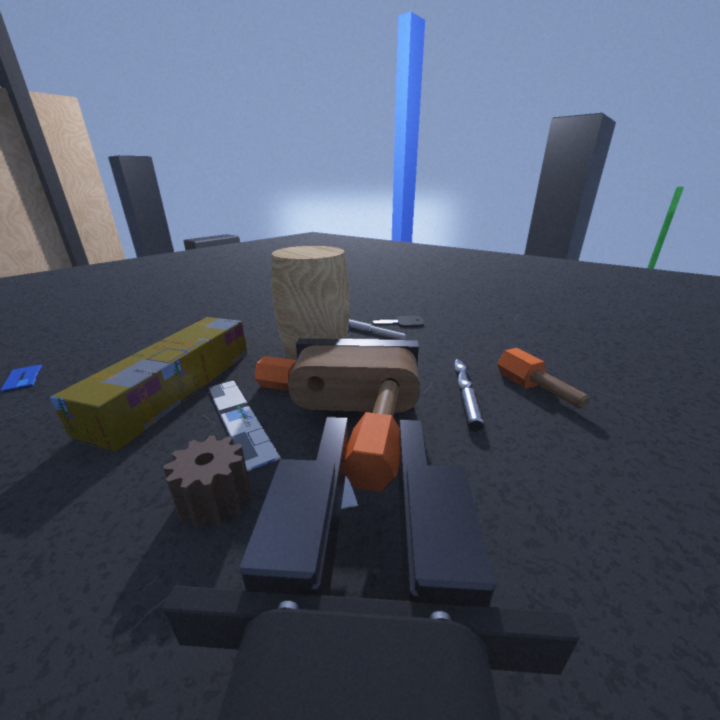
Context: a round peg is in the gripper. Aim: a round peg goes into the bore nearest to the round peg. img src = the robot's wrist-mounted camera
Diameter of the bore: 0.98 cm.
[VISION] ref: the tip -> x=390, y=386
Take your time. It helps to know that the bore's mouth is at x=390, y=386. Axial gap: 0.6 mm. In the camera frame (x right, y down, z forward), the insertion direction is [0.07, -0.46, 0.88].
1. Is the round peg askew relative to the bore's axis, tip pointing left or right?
right
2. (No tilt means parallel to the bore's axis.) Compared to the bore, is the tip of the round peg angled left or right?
Right.
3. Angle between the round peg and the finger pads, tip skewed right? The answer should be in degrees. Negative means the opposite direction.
+8
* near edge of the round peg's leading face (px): x=389, y=381
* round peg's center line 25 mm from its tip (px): x=382, y=414
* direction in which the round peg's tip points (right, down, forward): [0.21, -0.46, 0.86]
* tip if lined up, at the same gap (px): x=390, y=386
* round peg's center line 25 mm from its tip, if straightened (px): x=390, y=414
